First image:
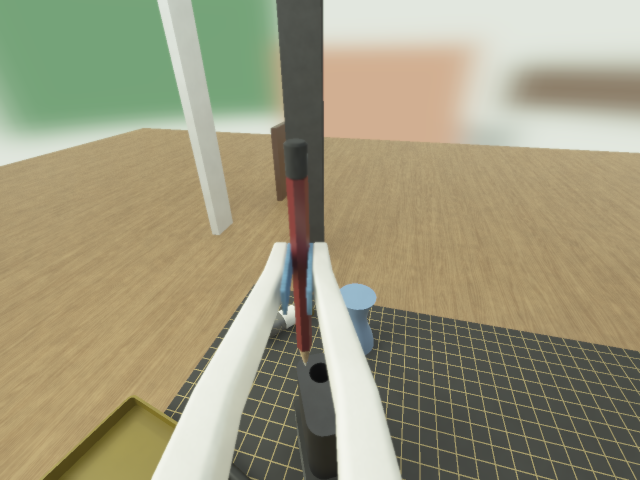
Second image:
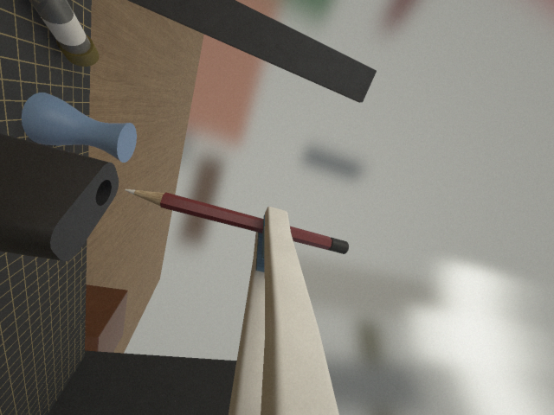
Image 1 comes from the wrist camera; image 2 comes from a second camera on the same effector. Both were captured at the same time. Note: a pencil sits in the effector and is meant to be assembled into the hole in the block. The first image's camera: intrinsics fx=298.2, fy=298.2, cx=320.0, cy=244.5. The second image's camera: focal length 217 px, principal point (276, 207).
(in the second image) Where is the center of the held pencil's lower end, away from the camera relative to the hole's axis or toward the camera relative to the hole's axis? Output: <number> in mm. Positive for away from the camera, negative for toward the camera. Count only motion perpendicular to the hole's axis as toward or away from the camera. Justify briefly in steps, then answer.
The second image: leading end at (125, 189), hole at (104, 192)
The first image: leading end at (305, 365), hole at (320, 372)
Let g be the gap along the axis, d the offset away from the second image's camera, and s the offset downward in the second image
s ≈ -4.5 mm
In the second image it looks 9.0 mm out along the axis: 0.92 g + 0.39 d + 0.01 s = 9.0
In the first image it looks -10.1 mm across the axis (right is positive): 0.69 d + 0.73 s = -10.1
Solving: g = 14.0 mm, d = -9.9 mm
Answer: -9.9

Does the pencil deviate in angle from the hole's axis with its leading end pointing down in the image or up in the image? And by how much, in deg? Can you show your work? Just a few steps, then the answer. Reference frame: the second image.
Leading end at (125, 189)
50 mm back along its center line: (211, 212)
If it were straight, that would be at (212, 210)
The difference has a component of 2.0 px down in the image
At about 1.57 px/mm, that's 2.0 / 1.57 = 1.3 mm
Its back end leans asin(1.3 / 50) = 1° that way, so its leading end points up in the image
Answer: up, 1°
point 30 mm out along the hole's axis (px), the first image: (320, 344)
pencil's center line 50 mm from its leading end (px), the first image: (303, 314)
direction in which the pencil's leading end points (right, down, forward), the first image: [0.00, 0.83, 0.56]
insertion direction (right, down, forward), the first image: [0.01, 0.85, 0.53]
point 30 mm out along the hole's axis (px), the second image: (157, 205)
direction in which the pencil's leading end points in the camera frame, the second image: [-0.93, -0.27, -0.24]
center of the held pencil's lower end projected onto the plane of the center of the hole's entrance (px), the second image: (97, 183)
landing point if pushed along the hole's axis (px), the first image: (306, 378)

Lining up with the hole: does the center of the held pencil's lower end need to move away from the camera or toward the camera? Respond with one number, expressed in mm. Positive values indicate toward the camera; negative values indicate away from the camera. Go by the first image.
-3.7

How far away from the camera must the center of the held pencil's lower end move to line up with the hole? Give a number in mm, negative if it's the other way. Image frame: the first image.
+3.7
